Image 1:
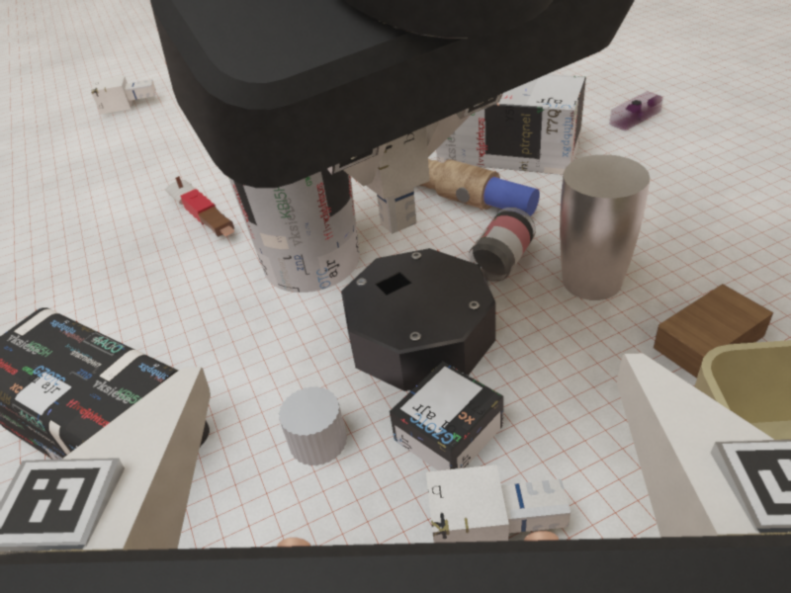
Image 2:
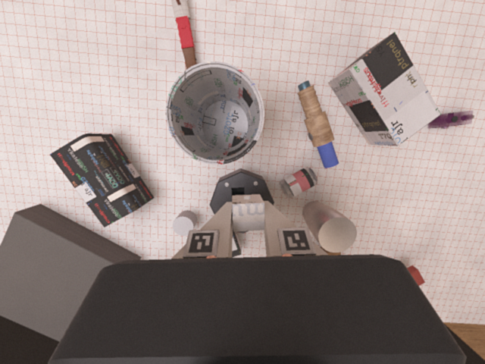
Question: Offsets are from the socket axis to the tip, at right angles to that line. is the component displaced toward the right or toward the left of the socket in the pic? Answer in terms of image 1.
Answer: toward the right
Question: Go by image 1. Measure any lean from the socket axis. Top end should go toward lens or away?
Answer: toward
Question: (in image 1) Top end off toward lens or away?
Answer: away
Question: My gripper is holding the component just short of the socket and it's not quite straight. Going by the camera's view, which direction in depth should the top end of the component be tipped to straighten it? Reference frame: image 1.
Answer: Toward the camera
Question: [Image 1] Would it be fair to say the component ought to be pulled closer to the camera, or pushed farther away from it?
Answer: pulled
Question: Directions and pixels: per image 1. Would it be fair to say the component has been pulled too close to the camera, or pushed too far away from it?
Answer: pushed
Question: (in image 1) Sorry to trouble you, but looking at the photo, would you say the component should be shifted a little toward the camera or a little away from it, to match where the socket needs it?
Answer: toward
